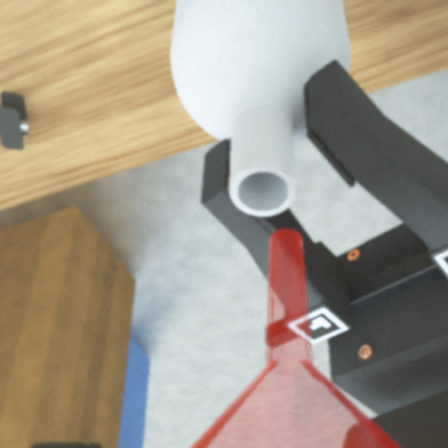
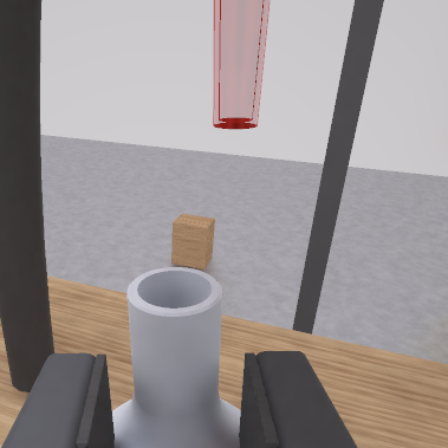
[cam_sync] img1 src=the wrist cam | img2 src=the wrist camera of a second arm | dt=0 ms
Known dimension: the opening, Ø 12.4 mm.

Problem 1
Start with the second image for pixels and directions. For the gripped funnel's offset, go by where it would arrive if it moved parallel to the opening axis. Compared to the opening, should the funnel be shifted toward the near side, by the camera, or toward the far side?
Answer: Toward the near side, 5.5 mm.
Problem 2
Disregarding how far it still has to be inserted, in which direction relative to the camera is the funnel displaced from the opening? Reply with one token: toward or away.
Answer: away
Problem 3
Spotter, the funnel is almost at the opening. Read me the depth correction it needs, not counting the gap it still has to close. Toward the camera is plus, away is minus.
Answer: +5.5 mm
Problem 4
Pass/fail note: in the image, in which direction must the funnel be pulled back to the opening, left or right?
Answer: Left
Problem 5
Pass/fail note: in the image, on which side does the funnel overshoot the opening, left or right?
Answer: Right
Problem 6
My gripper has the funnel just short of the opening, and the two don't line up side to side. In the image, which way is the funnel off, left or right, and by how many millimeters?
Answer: Right, 9.0 mm
